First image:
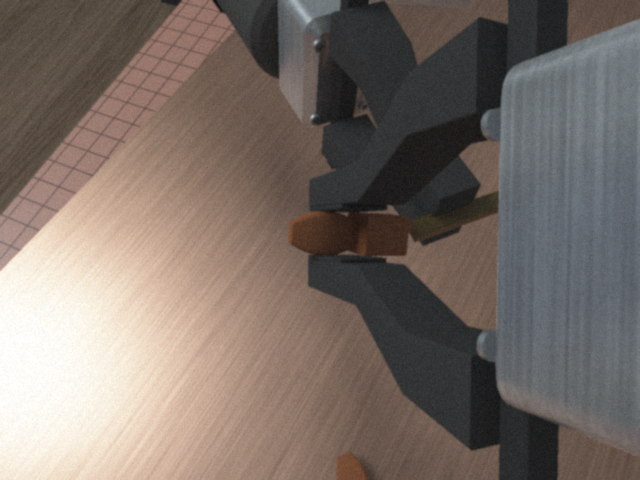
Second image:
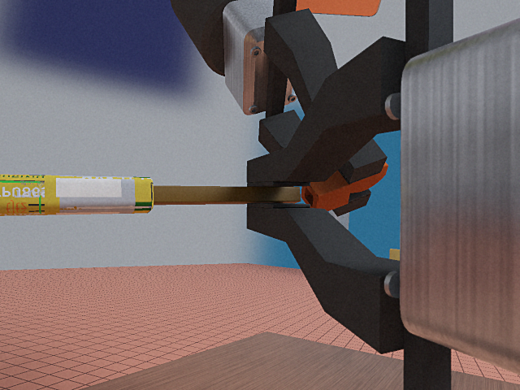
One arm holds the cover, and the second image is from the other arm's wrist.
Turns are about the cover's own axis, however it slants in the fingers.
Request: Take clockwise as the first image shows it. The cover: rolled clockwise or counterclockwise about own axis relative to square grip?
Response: Clockwise
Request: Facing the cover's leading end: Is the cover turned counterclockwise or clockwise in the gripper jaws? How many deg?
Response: 7° counterclockwise
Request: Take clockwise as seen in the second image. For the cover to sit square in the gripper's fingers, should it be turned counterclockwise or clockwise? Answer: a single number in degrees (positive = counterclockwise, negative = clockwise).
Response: -7
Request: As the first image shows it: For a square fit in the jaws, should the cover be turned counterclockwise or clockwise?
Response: Counterclockwise
